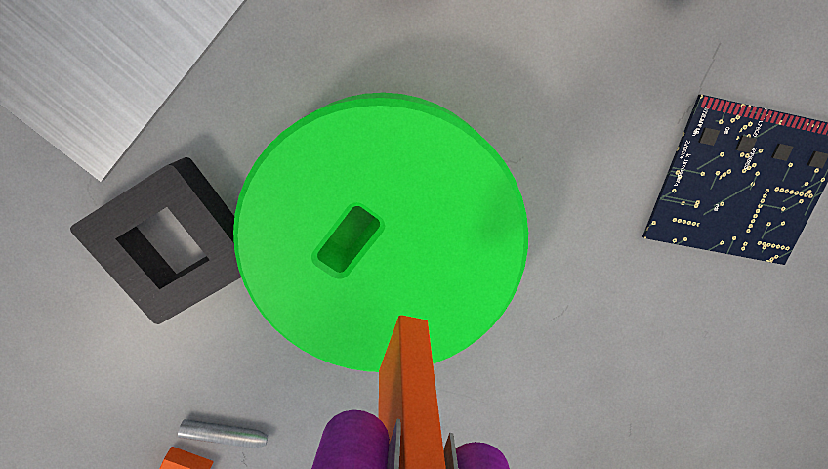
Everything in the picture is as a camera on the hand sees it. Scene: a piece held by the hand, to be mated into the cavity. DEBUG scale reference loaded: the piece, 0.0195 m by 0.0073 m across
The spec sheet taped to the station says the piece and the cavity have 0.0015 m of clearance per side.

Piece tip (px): [402, 347]
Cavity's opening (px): [347, 241]
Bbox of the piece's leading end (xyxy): [378, 314, 428, 376]
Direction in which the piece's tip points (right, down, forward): [-0.06, -0.50, 0.87]
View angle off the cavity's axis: 22°
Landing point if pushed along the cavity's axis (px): [402, 281]
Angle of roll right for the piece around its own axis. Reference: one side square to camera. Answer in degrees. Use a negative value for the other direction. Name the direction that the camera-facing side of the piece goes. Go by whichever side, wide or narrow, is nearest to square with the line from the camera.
18
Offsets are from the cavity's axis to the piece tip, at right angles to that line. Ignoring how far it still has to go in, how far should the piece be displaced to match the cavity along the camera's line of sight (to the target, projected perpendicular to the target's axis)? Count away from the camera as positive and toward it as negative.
-11 mm
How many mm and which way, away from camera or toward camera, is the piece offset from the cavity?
11 mm away from the camera.
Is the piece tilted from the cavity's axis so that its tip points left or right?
Left
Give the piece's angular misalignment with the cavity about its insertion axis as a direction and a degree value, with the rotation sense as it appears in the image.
anticlockwise 22 deg
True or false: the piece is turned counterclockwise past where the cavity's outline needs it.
True
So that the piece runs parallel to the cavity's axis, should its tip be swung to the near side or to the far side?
Far side
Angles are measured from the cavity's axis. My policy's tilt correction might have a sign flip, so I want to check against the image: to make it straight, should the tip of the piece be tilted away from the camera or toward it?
The tip should be tilted away from the camera.
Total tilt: 10°
